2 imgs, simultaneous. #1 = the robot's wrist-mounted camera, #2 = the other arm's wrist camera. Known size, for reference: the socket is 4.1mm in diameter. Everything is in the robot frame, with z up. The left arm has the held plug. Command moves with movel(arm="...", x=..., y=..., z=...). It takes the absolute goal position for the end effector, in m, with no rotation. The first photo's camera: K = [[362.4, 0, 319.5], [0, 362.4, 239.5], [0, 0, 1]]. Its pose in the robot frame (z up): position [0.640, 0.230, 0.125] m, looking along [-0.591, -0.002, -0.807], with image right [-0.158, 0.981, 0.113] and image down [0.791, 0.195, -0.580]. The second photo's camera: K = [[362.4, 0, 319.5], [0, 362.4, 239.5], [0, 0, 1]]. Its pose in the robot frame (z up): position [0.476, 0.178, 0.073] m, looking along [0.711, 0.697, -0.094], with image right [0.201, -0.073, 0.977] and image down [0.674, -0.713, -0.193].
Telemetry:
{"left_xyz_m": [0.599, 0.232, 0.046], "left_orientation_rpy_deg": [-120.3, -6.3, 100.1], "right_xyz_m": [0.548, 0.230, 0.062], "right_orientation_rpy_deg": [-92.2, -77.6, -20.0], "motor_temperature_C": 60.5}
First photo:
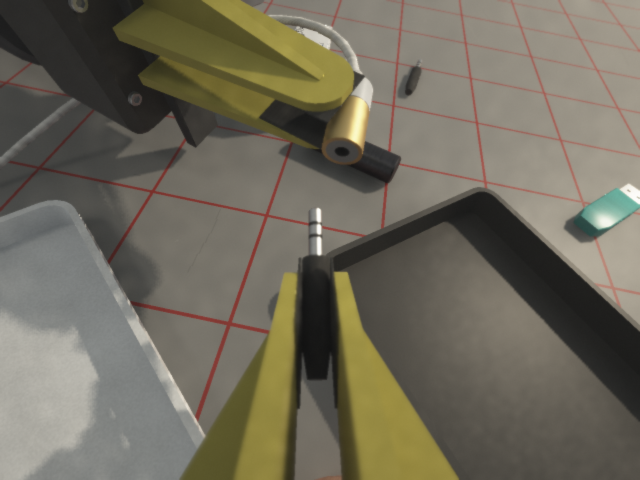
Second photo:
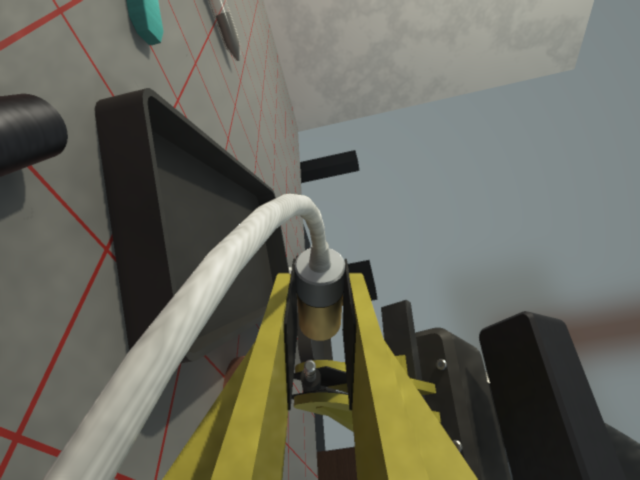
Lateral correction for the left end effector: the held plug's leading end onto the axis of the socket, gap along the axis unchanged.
movel(arm="left", x=0.600, y=0.236, z=0.049)
